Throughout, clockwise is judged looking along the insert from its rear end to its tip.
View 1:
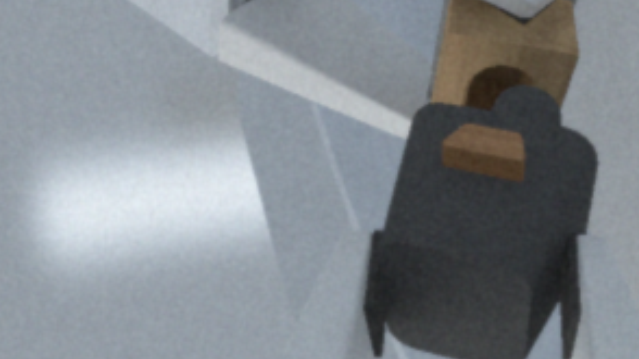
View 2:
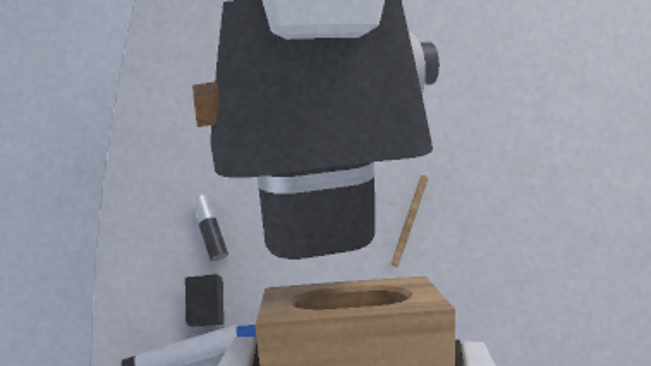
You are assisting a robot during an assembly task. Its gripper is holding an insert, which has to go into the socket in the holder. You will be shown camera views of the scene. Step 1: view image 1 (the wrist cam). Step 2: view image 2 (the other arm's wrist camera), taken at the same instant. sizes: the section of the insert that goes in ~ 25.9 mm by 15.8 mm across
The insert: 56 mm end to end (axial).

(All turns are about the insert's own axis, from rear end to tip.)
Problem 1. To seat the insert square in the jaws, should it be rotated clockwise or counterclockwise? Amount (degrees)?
0°
